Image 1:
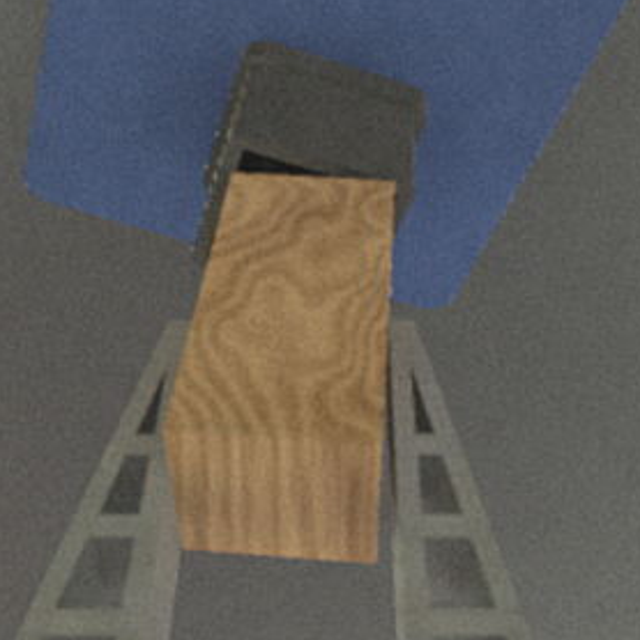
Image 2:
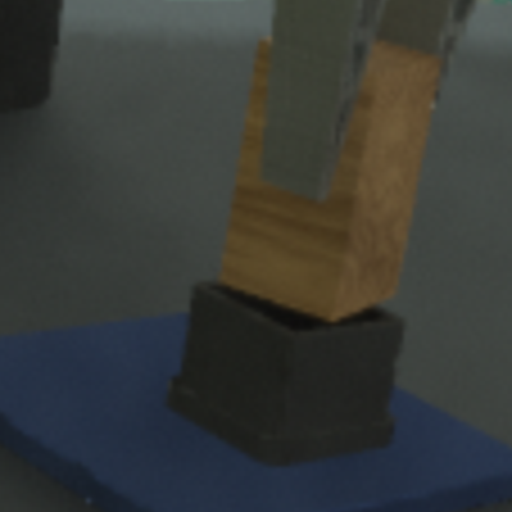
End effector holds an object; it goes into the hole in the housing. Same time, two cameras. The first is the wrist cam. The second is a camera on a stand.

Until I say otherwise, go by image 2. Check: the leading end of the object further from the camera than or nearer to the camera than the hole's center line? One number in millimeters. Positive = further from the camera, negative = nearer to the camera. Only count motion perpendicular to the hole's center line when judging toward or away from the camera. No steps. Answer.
3
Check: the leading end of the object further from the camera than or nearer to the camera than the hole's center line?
Further
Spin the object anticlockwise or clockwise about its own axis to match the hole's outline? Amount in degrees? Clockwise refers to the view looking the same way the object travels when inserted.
Clockwise, 18 degrees
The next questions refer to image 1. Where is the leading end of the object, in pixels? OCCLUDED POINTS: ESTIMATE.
(314, 237)
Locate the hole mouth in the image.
(298, 228)
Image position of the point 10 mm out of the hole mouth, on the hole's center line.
(291, 268)
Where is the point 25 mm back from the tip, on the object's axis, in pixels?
(297, 349)
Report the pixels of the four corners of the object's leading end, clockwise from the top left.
(232, 173), (394, 181), (389, 295), (241, 287)
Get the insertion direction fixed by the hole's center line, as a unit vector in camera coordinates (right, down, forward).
[0.08, -0.58, 0.81]
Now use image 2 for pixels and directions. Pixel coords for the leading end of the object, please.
(308, 288)
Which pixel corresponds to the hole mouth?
(299, 302)
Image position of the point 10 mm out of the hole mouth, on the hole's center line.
(308, 256)
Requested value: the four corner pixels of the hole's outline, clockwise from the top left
(207, 286), (305, 274), (392, 318), (294, 332)
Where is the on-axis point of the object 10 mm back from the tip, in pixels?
(316, 242)
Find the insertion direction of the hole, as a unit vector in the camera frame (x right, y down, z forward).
[-0.15, 0.89, 0.42]
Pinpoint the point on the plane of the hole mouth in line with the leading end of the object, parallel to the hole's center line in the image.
(306, 299)
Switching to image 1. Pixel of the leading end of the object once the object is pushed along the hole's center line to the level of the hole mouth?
(315, 228)
